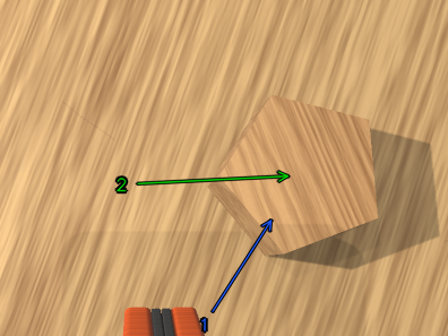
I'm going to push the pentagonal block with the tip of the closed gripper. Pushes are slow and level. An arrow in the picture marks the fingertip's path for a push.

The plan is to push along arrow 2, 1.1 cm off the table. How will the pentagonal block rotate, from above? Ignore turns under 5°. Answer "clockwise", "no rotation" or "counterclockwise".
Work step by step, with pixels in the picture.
The push goes from (137, 183) to (287, 176).
In the picture, it goes mostly right.
The center of mass is at (293, 177). Projected to the push's height, it's at (297, 175).
The push's line passes through the center of mass.
Pushing right, through the center of mass, slides it with almost no turn.
Answer: no rotation
